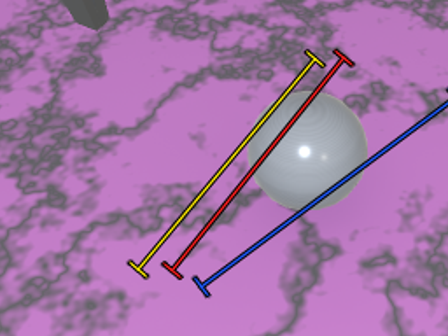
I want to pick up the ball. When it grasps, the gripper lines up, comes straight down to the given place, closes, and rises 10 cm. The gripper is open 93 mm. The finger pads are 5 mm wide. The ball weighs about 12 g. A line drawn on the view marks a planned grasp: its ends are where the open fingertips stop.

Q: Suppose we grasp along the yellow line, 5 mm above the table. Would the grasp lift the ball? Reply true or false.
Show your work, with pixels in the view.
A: Open fingertips: (138, 269) and (315, 58)
Way in: clear.
Between the pads: nothing. They close 5 mm to the side of it.
Answer: false
